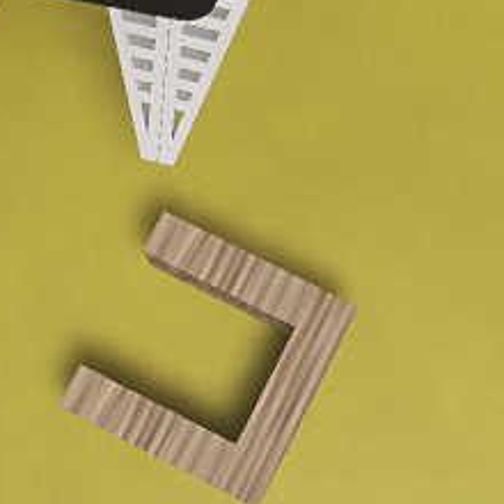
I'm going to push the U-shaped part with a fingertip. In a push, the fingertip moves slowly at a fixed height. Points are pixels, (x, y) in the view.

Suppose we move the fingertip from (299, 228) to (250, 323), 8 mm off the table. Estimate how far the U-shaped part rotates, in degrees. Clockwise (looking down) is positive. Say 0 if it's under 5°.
0
